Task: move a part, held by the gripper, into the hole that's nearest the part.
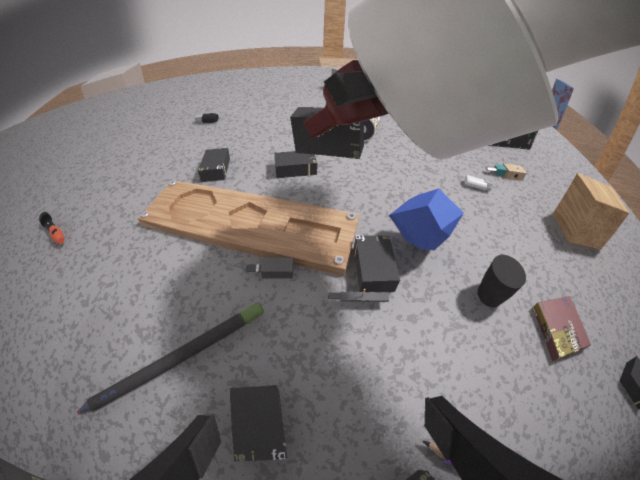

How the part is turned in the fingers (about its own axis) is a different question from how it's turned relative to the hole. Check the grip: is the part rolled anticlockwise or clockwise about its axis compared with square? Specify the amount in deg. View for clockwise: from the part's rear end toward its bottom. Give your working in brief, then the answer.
Across its bottom, its midline runs from (299, 147) to (361, 152)
Square in the fingers, that would run from (304, 141) to (357, 158)
So it's rolled about 20° anticlockwise
=> Anticlockwise, 20°
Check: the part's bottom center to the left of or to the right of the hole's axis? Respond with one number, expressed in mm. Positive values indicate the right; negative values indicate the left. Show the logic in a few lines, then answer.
Bottom at (329, 149), hole at (312, 229)
Gap along the axis ≈ 65.0 mm
Pushed straight in, it lands at (325, 226)
Its miss has a component of 12.8 px to the right
Scale that way ≈ 1.36 px/mm
Offset = 12.8 / 1.36 = 9.4 mm
=> 9.4
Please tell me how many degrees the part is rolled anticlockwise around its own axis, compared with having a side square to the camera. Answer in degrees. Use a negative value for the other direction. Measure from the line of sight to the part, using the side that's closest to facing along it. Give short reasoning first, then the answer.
Across its bottom, its midline runs from (299, 147) to (361, 152)
Square to the camera, that would run from (297, 152) to (362, 147)
So it's rolled about 17° clockwise
=> -17
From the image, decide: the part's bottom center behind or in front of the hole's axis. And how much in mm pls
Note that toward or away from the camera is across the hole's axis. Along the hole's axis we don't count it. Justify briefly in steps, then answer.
Bottom at (329, 149), hole at (312, 229)
Gap along the axis ≈ 65.0 mm
Pushed straight in, it lands at (325, 226)
Its miss has a component of 3.9 px away from the viewer
Scale that way ≈ 0.97 px/mm
Offset = 3.9 / 0.97 = 4.0 mm
=> Behind, 4.0 mm
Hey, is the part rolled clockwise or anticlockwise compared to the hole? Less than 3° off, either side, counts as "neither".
neither
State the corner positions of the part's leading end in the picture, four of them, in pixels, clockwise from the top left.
(303, 141), (363, 146), (359, 159), (295, 153)
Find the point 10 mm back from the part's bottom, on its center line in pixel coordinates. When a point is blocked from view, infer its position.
(328, 135)
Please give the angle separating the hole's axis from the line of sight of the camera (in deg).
44°
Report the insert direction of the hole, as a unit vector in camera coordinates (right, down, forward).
[-0.03, 0.67, 0.75]
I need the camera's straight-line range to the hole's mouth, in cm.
21.4 cm
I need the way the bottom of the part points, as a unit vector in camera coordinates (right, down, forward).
[0.08, 0.65, 0.76]
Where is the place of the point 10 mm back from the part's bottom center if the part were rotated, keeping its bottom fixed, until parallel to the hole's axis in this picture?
(330, 134)
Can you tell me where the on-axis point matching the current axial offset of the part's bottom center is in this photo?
(313, 152)
